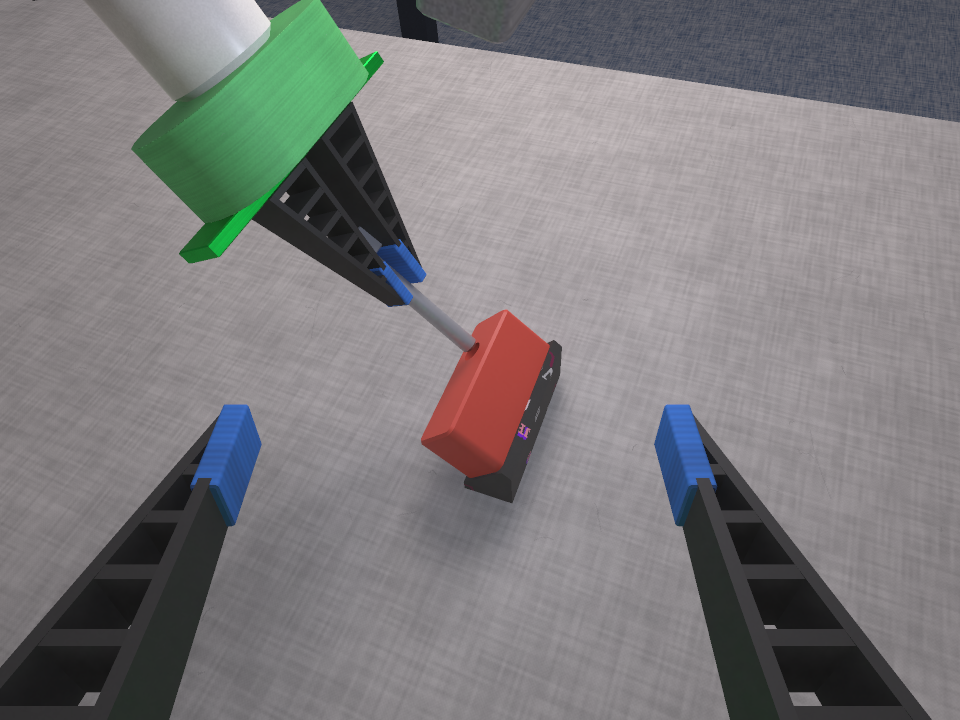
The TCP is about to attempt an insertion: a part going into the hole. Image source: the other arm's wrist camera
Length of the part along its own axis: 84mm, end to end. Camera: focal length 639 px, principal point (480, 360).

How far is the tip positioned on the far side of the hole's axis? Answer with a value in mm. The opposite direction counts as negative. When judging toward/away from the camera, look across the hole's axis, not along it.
-2.3

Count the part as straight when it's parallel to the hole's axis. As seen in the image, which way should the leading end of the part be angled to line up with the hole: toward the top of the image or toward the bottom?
top

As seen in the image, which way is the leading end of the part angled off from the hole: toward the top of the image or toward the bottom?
bottom
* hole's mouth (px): (472, 351)
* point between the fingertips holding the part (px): (407, 290)
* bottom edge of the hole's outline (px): (465, 360)
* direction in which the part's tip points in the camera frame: [0.72, 0.61, 0.32]
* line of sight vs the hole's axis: 71°
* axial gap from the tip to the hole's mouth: 2.3 mm
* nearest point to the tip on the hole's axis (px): (469, 348)
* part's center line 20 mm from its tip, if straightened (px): (443, 324)
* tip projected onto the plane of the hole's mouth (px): (475, 349)
